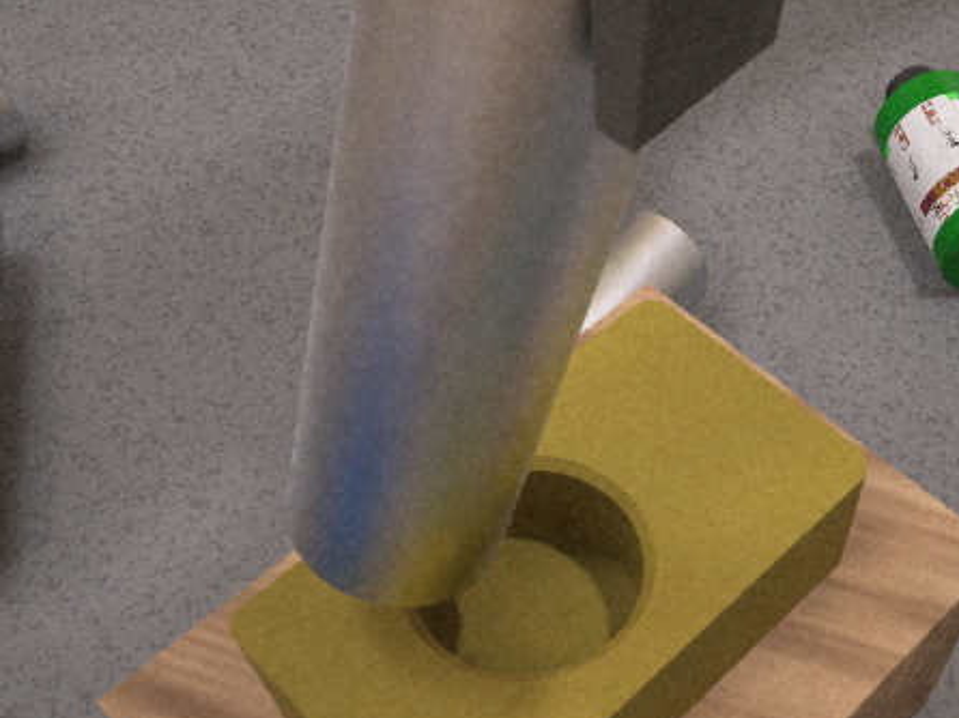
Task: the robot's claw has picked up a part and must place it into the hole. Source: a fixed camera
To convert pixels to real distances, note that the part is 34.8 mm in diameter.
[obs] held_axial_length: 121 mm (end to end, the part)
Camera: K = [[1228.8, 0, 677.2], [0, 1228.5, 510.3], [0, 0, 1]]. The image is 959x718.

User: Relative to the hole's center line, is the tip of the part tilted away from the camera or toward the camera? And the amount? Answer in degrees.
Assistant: Toward, 1°

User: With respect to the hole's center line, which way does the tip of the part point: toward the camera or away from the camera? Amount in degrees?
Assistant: Toward, 1°

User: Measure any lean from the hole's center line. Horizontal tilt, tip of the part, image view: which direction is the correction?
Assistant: Right

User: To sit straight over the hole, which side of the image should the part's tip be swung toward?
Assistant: Right

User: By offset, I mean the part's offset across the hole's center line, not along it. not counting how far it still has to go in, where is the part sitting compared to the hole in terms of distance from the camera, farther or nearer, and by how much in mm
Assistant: farther, 6.9 mm

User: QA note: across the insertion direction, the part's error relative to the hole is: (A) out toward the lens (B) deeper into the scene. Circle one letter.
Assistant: B
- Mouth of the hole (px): (526, 561)
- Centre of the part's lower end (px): (397, 516)
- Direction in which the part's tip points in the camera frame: [-0.32, 0.59, 0.75]
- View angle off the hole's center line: 30°
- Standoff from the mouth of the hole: 12.2 mm
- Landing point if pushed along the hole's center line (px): (408, 553)
